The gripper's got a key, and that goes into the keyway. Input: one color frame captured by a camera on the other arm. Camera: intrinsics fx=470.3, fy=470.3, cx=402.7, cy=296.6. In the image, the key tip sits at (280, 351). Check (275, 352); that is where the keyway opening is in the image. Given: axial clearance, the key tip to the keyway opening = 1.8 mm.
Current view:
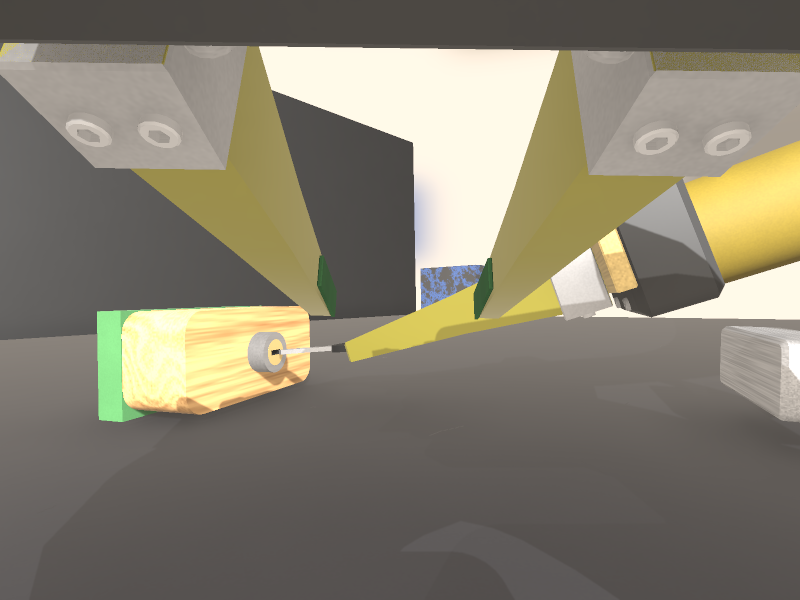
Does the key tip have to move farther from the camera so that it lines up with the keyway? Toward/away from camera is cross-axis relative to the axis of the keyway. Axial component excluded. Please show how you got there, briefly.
Leading end at (280, 351), keyway at (275, 352)
Gap along the axis ≈ 1.8 mm
Pushed straight in, it lands at (277, 351)
Its miss has a component of 1.5 px farther from the camera
Scale that way ≈ 1.12 px/mm
Offset = 1.5 / 1.12 = 1.3 mm
So: no
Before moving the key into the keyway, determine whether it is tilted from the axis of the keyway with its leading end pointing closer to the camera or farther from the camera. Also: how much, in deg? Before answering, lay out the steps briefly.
If it were straight, the key would be seen about 56° from end-on
It's seen about 56° from end-on
Its tail end leans 56 - 56 = 0°
So: 0 degrees
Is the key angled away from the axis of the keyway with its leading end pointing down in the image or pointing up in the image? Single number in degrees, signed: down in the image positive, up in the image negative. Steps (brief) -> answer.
Leading end at (280, 351)
30 mm back along its center line: (331, 347)
If it were straight, that would be at (332, 353)
The difference has a component of 5.3 px up in the image
At about 2.03 px/mm, that's 5.3 / 2.03 = 2.6 mm
Its tail end leans asin(2.6 / 30) = 5° that way, so its leading end points down in the image
So: 5
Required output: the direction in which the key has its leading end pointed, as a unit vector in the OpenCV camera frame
[-0.94, 0.10, 0.32]
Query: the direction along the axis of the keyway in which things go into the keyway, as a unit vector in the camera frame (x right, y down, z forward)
[-0.95, 0.02, 0.33]
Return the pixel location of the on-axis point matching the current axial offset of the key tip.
(278, 352)
